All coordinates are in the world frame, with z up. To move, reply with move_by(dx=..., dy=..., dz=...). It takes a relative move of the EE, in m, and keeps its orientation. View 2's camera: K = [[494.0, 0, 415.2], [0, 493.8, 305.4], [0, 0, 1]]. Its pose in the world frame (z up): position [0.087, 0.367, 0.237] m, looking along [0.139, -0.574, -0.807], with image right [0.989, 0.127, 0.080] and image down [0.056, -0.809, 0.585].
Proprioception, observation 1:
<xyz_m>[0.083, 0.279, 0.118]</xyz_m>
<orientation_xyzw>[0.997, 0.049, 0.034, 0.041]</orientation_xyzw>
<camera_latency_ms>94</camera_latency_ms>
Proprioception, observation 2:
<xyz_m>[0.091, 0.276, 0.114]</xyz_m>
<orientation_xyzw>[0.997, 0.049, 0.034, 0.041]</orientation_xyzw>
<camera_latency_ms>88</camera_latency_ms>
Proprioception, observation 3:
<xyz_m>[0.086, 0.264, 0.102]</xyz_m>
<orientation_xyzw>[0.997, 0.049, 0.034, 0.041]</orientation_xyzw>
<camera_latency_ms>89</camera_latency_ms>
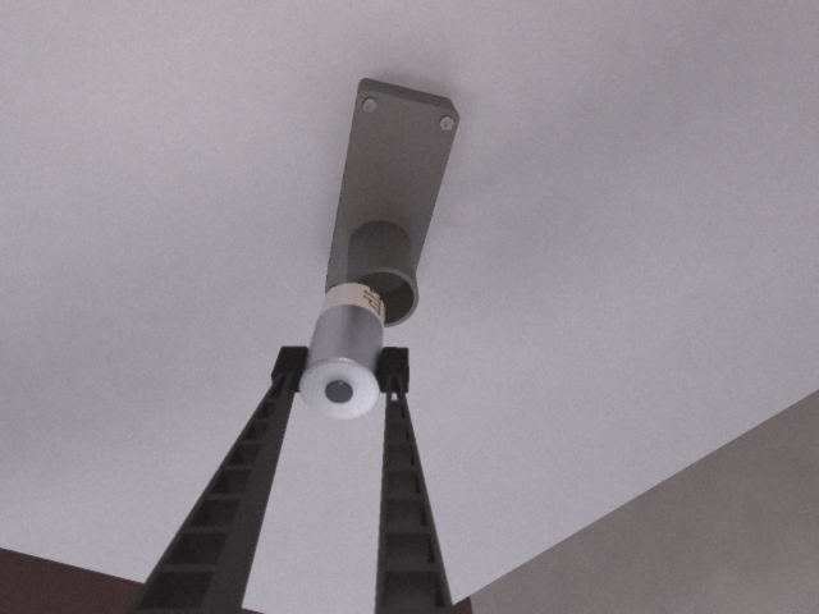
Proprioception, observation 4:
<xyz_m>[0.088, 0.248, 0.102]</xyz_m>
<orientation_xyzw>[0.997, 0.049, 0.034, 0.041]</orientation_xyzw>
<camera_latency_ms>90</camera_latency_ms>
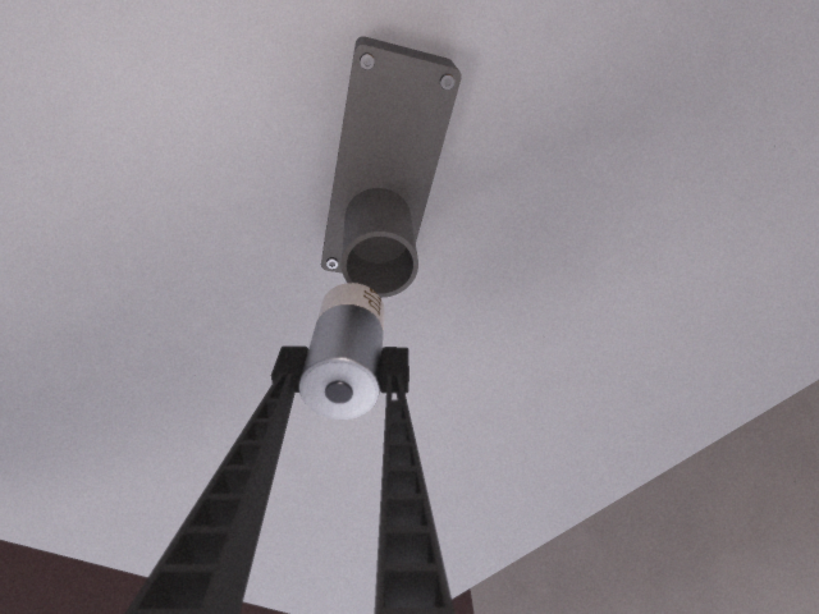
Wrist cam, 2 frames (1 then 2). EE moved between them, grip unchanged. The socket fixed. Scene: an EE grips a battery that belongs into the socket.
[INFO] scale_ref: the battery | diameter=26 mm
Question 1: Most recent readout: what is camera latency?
90 ms
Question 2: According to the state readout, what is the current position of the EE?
[0.088, 0.248, 0.102]
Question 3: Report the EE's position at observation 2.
[0.091, 0.276, 0.114]
